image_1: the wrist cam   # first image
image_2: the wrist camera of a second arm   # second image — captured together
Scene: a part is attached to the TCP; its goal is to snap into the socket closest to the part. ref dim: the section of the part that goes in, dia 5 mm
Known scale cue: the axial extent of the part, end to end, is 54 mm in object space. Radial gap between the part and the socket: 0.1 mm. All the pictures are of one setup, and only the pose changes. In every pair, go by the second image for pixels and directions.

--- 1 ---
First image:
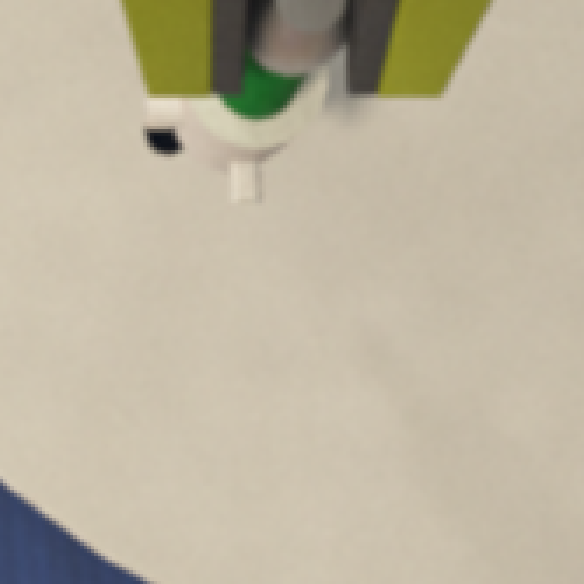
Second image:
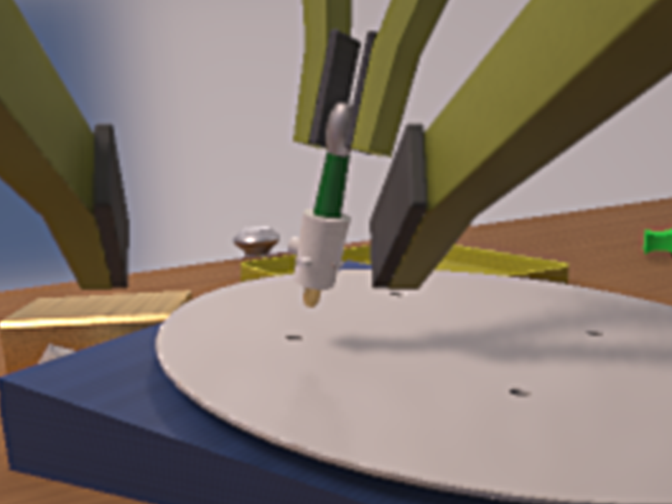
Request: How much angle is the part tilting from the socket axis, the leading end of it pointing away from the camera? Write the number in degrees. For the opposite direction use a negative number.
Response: 4

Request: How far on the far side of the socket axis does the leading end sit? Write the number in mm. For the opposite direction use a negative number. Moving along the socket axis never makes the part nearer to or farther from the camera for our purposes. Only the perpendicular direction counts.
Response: -4.6
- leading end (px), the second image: (310, 305)
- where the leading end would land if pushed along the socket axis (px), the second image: (306, 342)

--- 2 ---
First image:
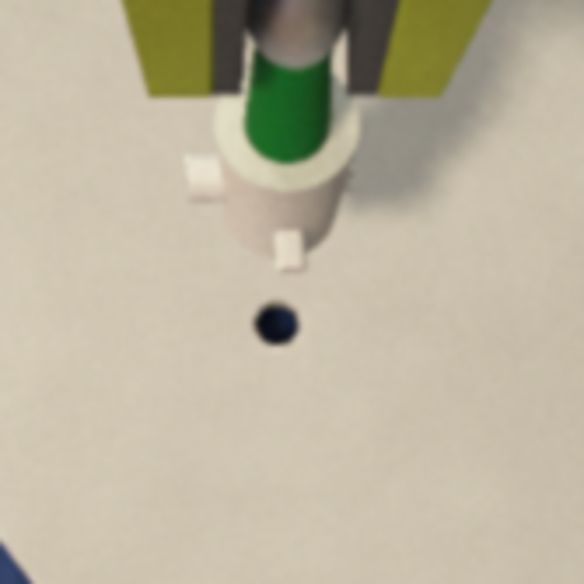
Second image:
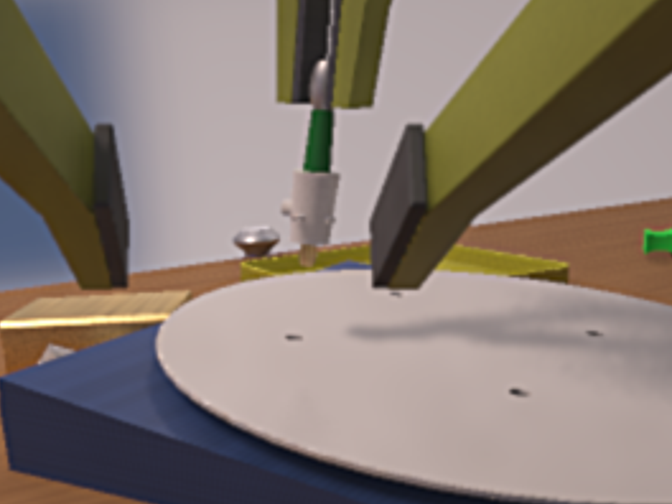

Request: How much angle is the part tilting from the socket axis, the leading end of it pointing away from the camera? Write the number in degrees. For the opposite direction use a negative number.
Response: -3

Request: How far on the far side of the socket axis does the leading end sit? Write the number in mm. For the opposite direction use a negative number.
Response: 3.8
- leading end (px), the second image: (306, 265)
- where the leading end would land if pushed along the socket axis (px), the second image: (300, 333)

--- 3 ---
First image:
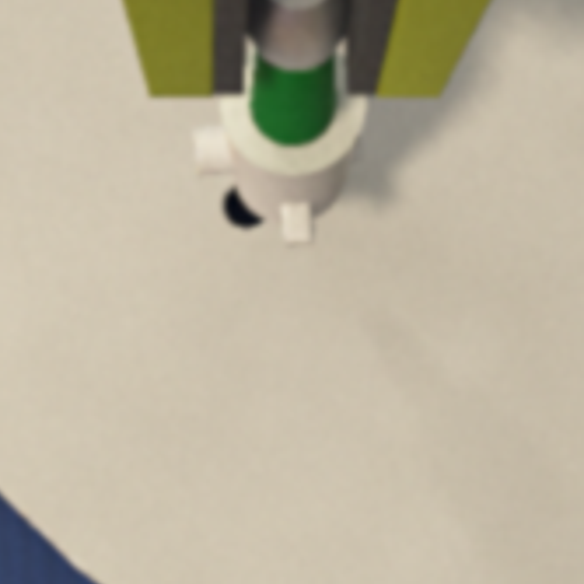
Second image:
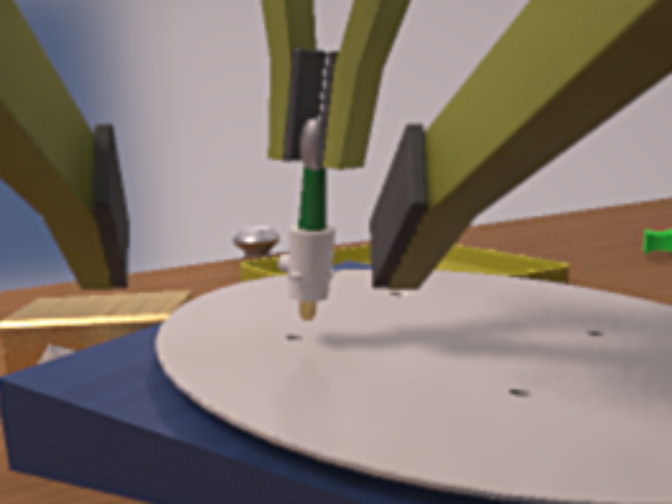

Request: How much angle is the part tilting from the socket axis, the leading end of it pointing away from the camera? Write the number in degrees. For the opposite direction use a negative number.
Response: 1

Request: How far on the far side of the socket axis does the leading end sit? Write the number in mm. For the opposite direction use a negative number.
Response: -2.9
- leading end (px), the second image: (307, 319)
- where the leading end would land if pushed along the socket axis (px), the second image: (305, 341)

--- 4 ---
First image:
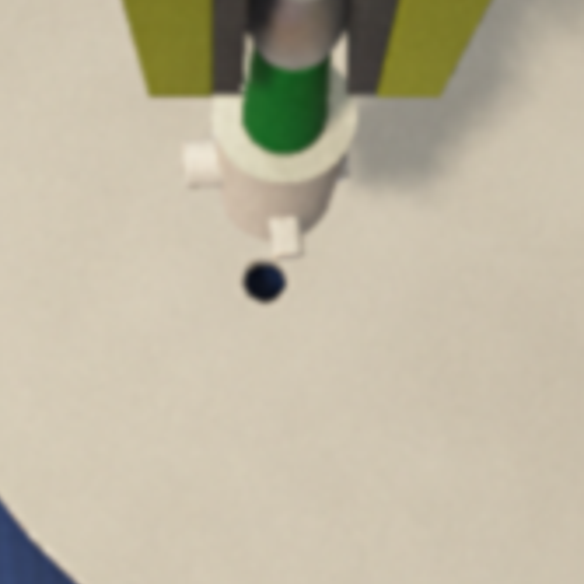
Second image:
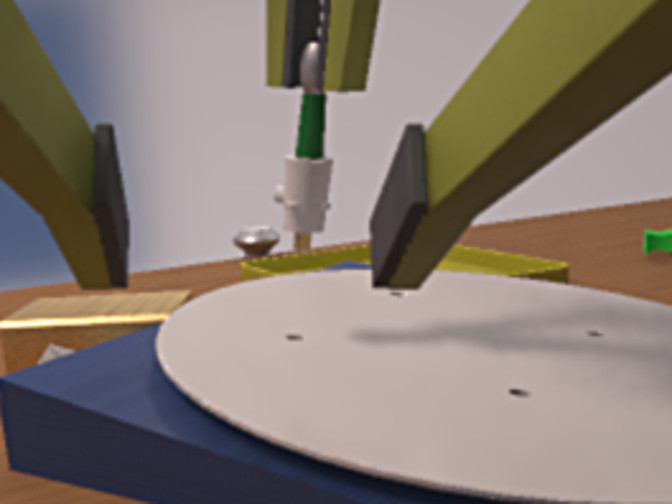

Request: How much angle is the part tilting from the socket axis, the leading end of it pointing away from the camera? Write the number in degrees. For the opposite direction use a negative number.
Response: 0

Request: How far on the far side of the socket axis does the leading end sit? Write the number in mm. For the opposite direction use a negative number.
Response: 0.0
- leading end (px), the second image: (301, 253)
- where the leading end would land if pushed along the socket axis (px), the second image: (294, 337)

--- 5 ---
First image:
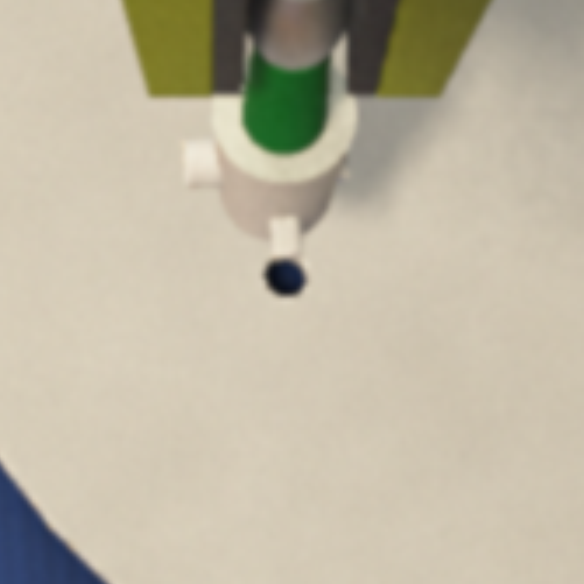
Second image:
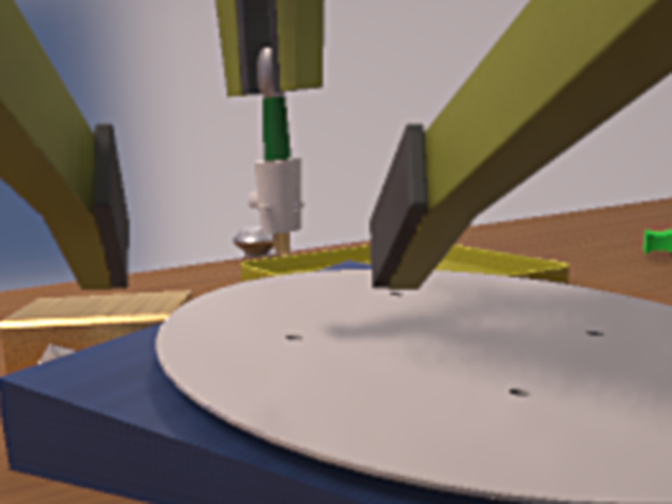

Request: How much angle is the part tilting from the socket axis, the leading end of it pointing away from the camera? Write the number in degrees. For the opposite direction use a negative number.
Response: -4

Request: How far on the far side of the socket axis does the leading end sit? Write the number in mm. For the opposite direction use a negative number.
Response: 2.6
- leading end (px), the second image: (282, 254)
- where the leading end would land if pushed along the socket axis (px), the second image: (276, 333)

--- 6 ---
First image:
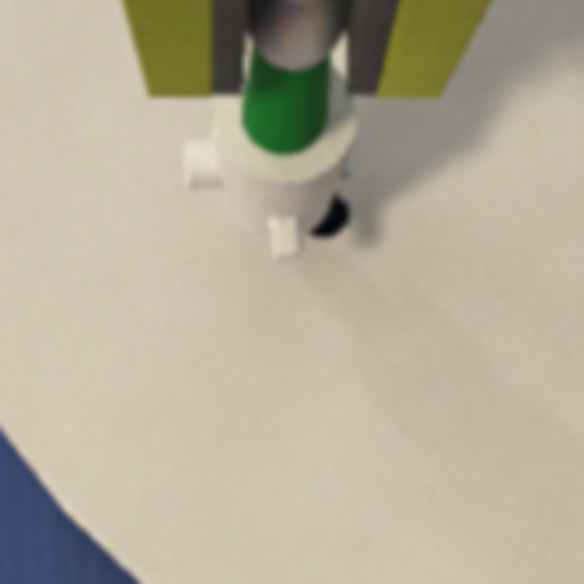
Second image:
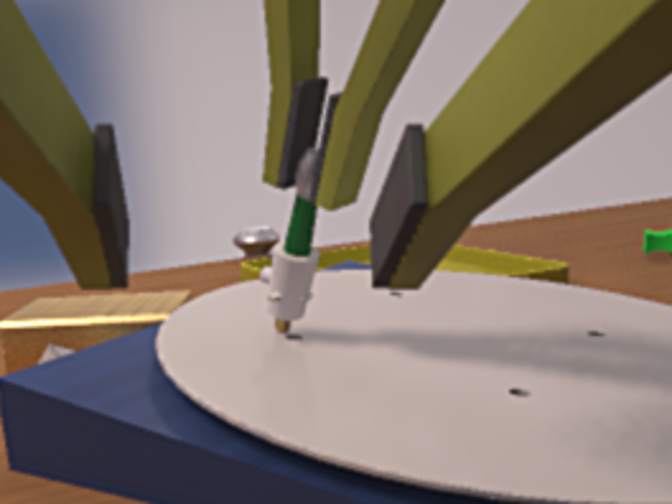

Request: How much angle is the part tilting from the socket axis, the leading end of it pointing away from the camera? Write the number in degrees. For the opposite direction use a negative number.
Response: 12

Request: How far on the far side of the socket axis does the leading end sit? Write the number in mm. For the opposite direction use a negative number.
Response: 3.6
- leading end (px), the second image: (281, 331)
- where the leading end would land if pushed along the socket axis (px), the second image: (281, 332)
